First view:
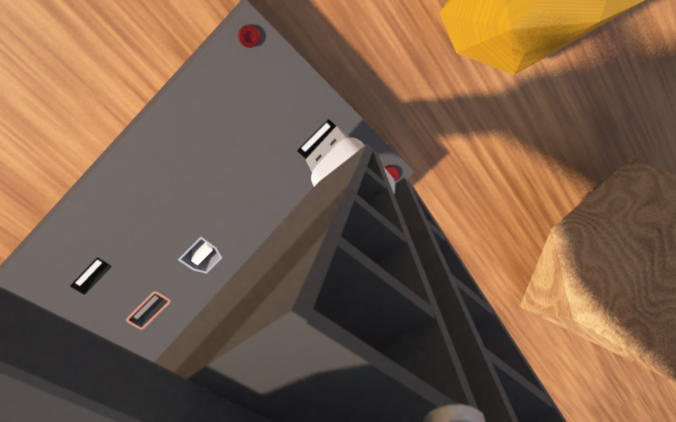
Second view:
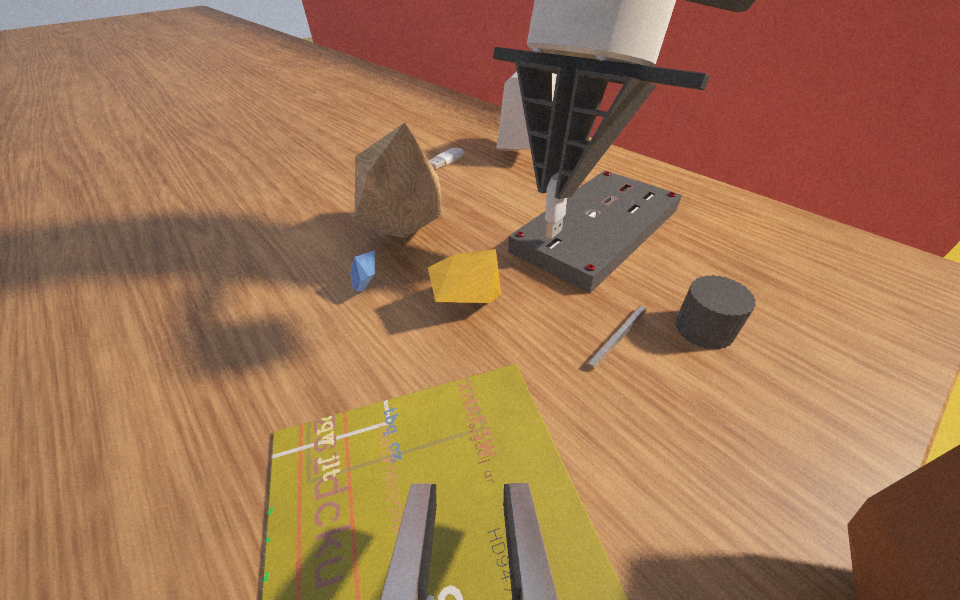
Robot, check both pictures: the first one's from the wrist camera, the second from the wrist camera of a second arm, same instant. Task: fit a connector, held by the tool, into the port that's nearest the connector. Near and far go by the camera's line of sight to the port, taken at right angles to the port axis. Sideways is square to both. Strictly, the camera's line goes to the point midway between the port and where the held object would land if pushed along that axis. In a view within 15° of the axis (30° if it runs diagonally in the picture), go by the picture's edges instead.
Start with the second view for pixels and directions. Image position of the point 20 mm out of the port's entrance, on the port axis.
[556, 216]

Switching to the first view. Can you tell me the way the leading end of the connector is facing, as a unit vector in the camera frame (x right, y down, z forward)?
[-0.24, -0.43, 0.87]

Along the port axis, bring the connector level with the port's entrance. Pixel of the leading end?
[321, 137]

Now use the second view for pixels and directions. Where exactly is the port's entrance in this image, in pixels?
[553, 243]

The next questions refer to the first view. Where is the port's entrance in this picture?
[318, 140]

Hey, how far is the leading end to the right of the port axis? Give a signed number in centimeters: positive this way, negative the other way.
0.1

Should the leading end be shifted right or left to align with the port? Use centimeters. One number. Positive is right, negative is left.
-0.1

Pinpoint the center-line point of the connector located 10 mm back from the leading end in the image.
[336, 161]

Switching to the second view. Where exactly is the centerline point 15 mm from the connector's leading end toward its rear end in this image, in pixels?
[555, 212]

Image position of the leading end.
[554, 233]

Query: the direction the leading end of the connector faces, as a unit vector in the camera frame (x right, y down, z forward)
[0.07, 0.72, 0.69]

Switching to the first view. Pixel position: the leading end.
[327, 148]

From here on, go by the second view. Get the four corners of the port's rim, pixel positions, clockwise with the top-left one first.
[545, 246], [556, 237], [562, 240], [551, 249]

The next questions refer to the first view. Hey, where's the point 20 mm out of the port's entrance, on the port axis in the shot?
[333, 167]

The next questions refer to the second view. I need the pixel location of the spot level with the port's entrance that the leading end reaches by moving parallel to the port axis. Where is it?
[552, 243]

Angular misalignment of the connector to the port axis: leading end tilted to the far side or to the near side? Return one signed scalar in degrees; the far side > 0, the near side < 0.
0.7

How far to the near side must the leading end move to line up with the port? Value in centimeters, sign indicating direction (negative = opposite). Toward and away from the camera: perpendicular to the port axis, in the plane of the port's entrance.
-0.1

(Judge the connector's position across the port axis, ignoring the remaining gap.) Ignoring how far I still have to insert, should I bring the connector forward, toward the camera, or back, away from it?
I should bring it back.
